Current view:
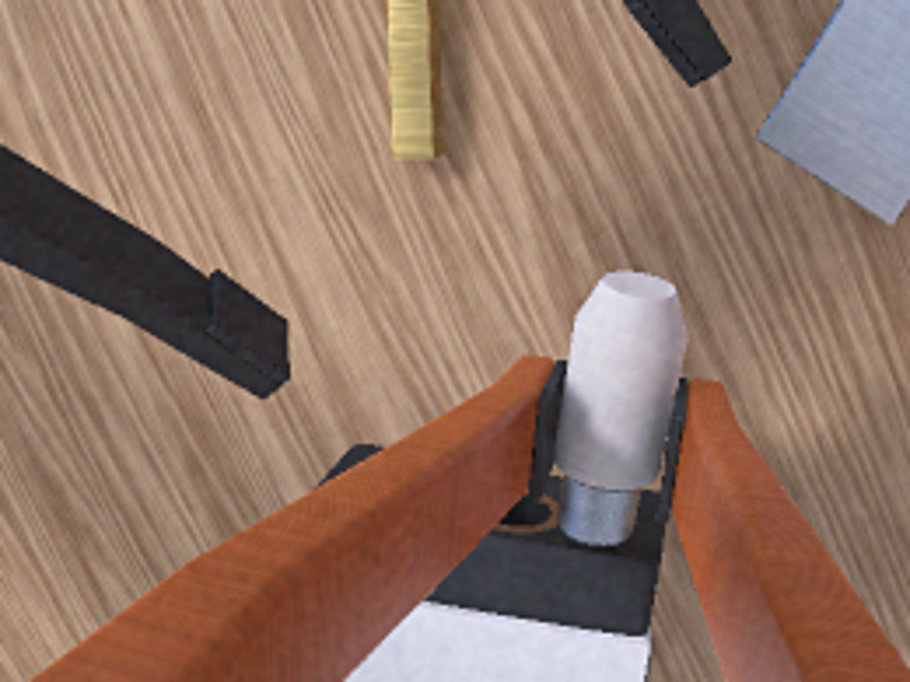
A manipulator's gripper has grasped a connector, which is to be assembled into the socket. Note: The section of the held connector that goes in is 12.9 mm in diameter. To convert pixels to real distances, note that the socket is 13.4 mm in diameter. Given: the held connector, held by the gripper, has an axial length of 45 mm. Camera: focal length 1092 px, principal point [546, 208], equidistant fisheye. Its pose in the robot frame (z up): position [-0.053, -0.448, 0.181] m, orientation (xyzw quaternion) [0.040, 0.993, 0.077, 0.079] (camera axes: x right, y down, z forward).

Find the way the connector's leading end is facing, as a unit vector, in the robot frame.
[0.25, 0.96, -0.10]
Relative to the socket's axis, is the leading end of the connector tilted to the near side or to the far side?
far side
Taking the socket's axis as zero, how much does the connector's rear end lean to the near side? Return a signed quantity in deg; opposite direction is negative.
+6
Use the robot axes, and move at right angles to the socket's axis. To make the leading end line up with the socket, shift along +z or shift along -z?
-z
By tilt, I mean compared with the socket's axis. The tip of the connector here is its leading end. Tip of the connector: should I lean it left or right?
Right.
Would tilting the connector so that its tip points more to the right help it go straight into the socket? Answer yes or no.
yes
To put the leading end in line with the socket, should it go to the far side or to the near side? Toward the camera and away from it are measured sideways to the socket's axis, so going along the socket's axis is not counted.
far side
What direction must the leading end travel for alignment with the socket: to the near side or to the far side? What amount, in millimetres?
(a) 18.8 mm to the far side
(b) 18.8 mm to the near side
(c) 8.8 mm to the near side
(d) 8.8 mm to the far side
d
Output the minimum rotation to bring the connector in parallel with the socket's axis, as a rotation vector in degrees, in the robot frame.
[6, -1, 3]
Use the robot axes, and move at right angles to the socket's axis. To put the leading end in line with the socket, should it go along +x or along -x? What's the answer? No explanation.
+x
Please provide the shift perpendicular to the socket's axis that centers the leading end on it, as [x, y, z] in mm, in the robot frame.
[14.5, -2.9, -7.5]
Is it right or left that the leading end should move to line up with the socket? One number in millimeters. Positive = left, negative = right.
+14.0
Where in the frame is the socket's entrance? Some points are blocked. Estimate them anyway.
[514, 509]
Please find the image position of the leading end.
[593, 532]
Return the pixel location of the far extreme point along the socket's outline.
[517, 493]
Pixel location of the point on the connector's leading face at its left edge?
[566, 528]
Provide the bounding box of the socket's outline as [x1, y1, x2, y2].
[476, 493, 552, 526]
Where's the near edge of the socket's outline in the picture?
[510, 526]
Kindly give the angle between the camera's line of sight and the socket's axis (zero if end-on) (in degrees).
64°
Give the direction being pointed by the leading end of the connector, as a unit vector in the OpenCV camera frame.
[-0.14, 0.95, 0.28]
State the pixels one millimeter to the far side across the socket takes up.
2.5
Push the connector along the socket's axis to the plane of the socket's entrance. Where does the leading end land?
[592, 541]
